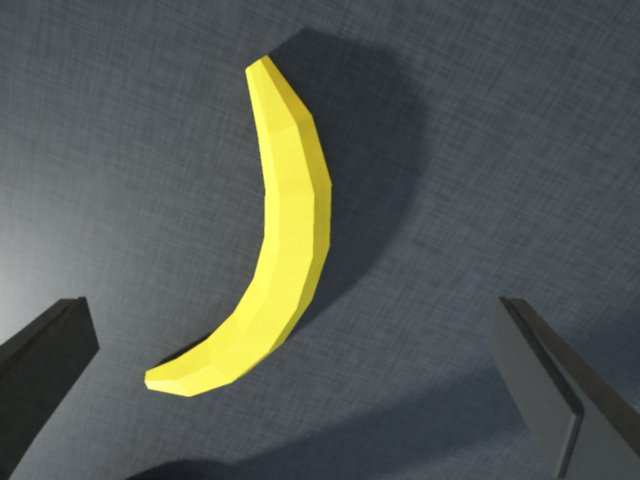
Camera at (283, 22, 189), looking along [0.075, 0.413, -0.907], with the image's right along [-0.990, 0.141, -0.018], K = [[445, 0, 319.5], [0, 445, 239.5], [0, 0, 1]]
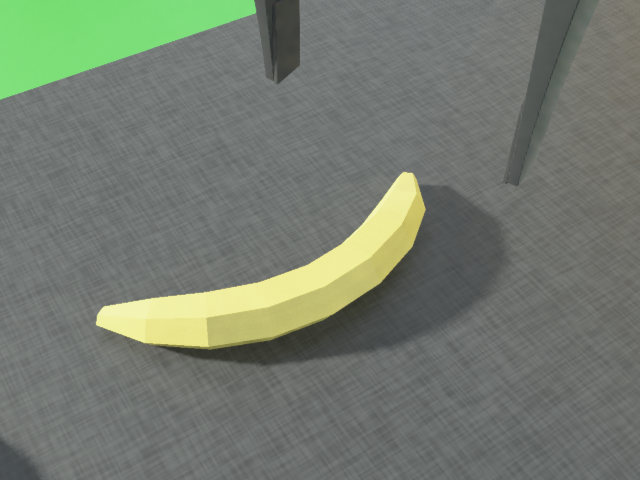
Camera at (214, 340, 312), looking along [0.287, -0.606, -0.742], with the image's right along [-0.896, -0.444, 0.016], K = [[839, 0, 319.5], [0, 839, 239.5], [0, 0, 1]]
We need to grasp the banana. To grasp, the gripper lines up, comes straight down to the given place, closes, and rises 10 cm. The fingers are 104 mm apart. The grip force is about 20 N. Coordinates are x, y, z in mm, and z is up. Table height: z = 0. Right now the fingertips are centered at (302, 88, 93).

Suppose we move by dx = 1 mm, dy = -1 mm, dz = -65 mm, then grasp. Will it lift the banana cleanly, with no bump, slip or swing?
No
